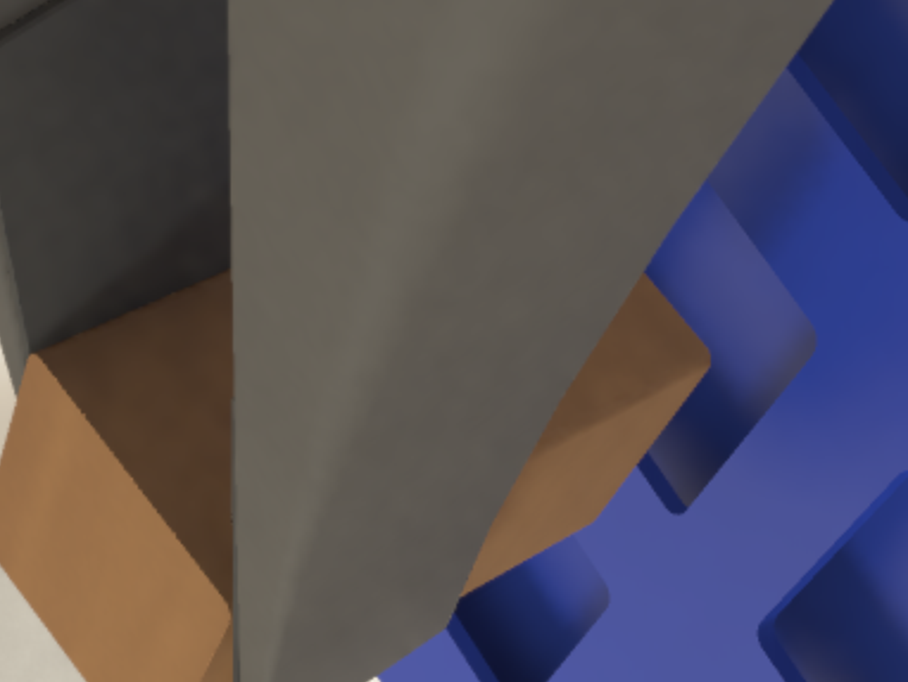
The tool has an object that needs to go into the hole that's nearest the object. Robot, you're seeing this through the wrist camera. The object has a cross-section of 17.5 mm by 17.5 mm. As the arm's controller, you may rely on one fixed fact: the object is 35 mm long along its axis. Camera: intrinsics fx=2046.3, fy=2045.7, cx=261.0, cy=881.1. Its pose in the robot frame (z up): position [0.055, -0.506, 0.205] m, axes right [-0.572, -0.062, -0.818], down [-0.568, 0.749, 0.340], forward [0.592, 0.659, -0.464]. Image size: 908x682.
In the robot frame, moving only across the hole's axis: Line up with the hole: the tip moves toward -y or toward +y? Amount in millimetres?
+y, 1.6 mm

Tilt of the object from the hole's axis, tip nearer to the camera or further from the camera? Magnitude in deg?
further, 1.2 degrees

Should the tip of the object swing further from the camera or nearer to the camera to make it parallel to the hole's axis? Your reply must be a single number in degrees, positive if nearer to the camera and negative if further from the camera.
+1.2

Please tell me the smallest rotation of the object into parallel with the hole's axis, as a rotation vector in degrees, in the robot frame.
[6, 5, 0]

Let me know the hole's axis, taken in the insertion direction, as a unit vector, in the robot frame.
[0.00, 0.00, -1.00]

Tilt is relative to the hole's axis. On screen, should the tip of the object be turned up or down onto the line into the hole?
down

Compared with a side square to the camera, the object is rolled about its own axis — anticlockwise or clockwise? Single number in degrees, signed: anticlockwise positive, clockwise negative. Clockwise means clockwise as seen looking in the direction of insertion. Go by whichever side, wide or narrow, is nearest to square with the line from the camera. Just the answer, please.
+22.4

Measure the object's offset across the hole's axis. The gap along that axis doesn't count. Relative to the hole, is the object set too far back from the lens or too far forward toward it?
Too far forward toward the lens, 1.5 mm.

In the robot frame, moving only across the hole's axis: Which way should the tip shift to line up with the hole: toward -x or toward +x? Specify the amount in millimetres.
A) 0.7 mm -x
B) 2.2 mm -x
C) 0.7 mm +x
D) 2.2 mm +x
C

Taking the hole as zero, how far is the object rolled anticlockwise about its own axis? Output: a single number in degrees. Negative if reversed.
-1.1

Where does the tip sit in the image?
(559, 340)

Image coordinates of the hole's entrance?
(666, 325)

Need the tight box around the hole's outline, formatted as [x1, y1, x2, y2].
[531, 109, 824, 523]

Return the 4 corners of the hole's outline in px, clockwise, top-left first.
(655, 109), (824, 340), (676, 523), (531, 311)

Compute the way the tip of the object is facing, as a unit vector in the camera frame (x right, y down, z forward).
[0.76, -0.47, 0.45]

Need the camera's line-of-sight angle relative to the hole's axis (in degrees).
47.1 degrees

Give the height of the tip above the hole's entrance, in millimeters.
10.0 mm

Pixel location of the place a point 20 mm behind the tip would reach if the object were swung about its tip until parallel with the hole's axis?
(293, 418)

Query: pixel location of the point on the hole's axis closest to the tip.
(548, 359)

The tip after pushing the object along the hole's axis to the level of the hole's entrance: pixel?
(678, 306)
